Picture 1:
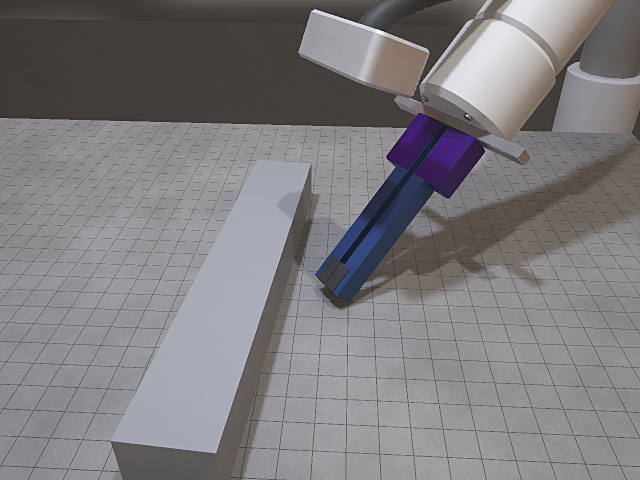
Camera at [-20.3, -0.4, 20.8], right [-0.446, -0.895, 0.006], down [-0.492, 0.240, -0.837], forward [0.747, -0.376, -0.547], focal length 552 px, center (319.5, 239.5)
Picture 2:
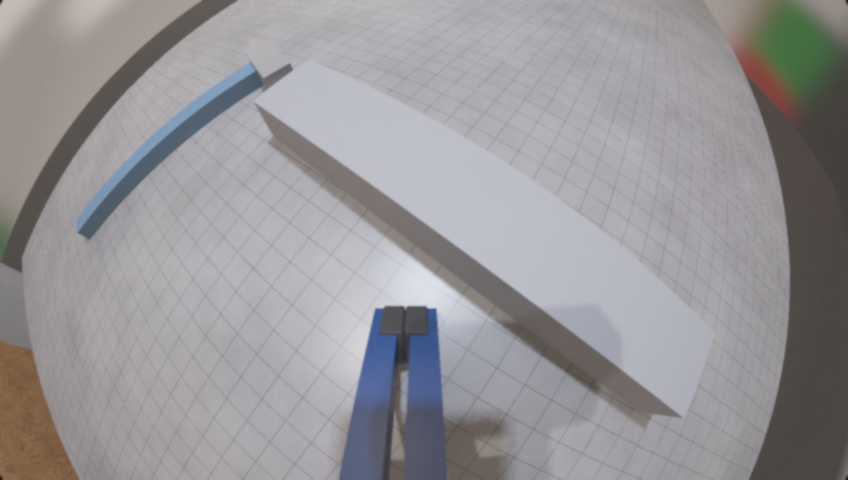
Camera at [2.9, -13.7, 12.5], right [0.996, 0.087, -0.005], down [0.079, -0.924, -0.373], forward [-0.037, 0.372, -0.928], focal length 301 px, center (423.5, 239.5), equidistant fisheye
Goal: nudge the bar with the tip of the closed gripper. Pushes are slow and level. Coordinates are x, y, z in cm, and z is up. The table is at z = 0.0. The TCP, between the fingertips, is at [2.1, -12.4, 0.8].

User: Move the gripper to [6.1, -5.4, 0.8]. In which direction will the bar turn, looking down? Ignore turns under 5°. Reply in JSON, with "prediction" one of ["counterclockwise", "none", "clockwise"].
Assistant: {"prediction": "counterclockwise"}
